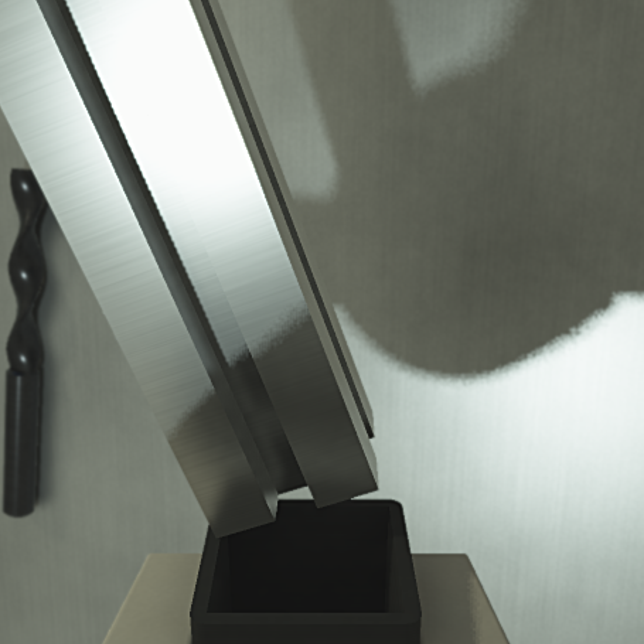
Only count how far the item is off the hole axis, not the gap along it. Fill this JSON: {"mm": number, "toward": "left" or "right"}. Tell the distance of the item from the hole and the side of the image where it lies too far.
{"mm": 0.7, "toward": "left"}
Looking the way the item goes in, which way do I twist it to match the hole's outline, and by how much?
Counterclockwise, 2°
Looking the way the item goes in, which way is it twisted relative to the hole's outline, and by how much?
Clockwise, 2°
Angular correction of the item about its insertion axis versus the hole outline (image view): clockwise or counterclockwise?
counterclockwise
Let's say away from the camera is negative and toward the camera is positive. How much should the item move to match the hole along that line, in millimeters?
+12.6 mm
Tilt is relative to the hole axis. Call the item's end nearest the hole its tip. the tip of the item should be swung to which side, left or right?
left
